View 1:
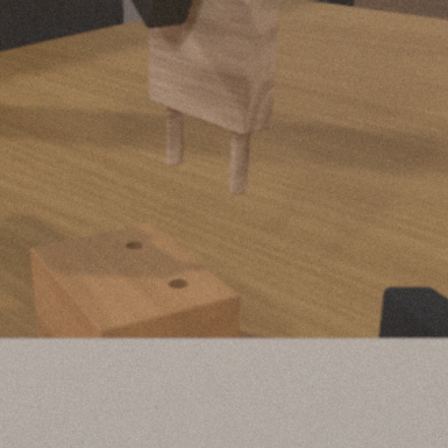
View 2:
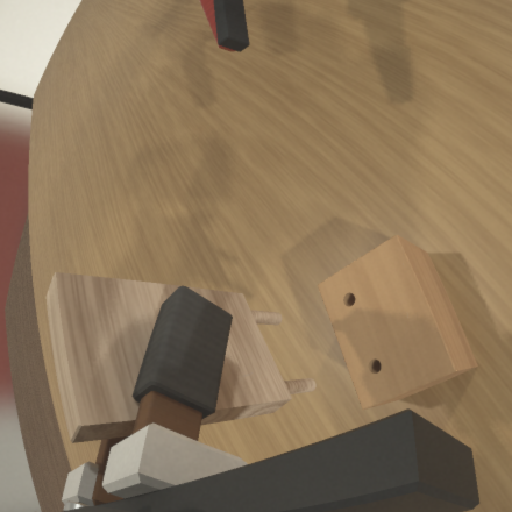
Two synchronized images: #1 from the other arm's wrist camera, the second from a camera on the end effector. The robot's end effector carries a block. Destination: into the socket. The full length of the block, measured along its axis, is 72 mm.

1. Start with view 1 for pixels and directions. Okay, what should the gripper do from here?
Twist the block 10° clockwise, as seen from its back end. Move the block 12.2 mm left and 7.0 mm to the near side. Then guide it straight in.
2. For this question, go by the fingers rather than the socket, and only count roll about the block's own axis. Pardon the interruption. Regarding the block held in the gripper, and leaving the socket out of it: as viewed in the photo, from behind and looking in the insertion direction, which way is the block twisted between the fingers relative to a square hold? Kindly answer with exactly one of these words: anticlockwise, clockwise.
anticlockwise
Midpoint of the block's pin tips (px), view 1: (205, 177)
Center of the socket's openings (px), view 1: (155, 263)
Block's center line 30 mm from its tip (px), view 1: (208, 52)
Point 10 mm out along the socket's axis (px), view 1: (155, 227)
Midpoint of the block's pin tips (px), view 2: (294, 350)
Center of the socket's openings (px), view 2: (361, 332)
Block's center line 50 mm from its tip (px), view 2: (150, 352)
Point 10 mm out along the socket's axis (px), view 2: (345, 331)
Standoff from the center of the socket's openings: 19.9 mm
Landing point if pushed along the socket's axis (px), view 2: (330, 350)
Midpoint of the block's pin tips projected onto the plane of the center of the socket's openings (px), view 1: (203, 251)
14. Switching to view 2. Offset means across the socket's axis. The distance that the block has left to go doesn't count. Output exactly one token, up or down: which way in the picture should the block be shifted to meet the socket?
up
